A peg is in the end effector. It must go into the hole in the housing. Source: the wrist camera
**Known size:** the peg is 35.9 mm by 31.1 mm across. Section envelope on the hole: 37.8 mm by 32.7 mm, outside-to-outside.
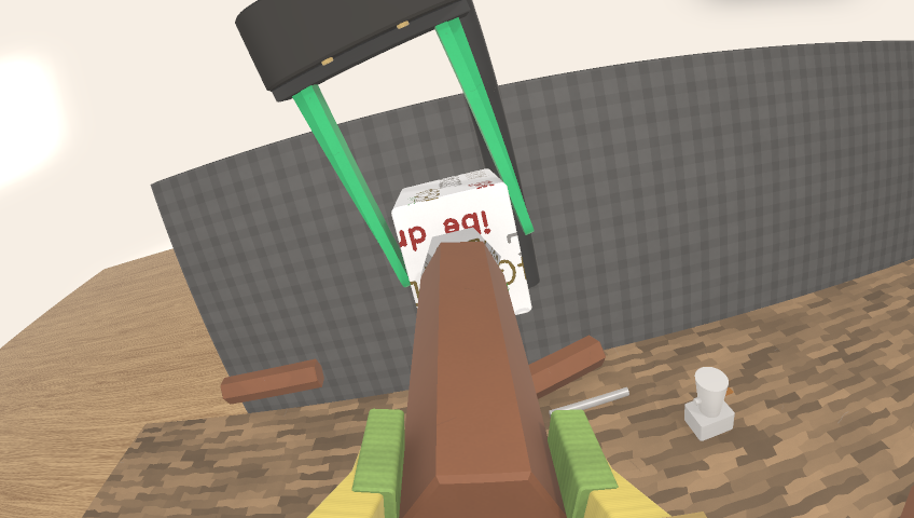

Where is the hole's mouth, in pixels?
(460, 266)
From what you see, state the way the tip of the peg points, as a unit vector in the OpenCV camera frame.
[-0.02, -0.36, 0.93]
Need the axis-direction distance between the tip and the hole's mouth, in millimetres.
13 mm
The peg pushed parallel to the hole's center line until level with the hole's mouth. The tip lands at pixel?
(460, 266)
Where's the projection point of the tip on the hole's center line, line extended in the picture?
(462, 274)
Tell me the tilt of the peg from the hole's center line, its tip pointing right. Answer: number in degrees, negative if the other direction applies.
2
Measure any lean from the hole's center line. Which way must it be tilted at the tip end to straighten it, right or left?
left
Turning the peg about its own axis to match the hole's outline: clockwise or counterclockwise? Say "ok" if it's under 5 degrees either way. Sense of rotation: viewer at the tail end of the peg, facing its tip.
counterclockwise
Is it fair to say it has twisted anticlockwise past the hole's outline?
No
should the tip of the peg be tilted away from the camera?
yes
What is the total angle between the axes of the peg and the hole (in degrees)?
6 degrees
